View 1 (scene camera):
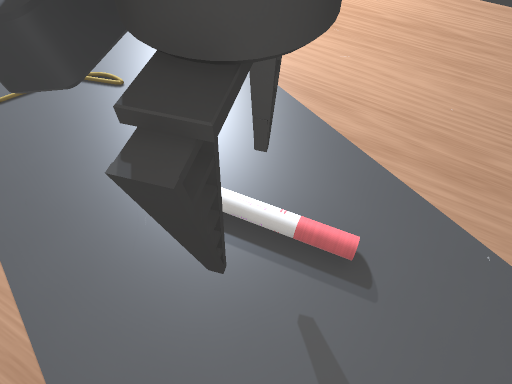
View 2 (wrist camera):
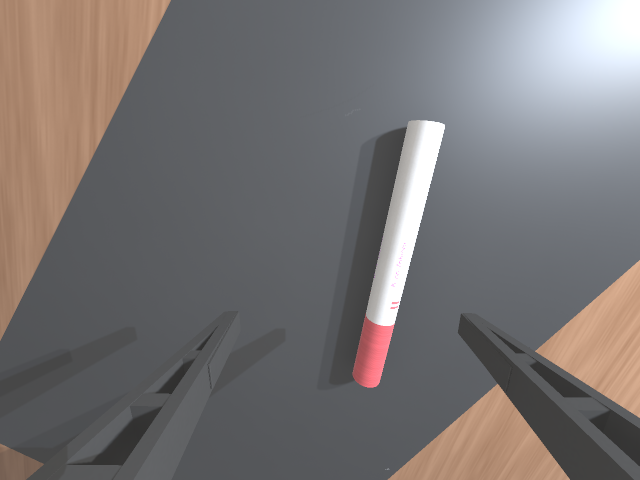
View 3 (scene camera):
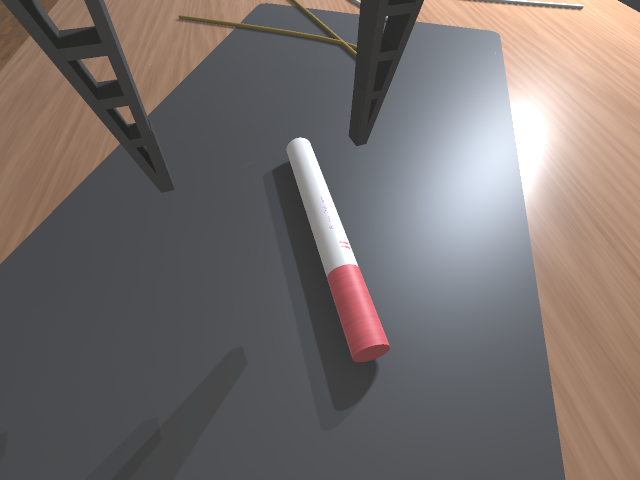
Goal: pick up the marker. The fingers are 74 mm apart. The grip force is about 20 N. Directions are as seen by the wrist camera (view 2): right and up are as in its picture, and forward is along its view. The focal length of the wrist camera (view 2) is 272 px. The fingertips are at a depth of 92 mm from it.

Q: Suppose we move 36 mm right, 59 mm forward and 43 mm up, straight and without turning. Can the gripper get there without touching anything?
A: No.

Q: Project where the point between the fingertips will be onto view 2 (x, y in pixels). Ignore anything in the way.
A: [403, 211]
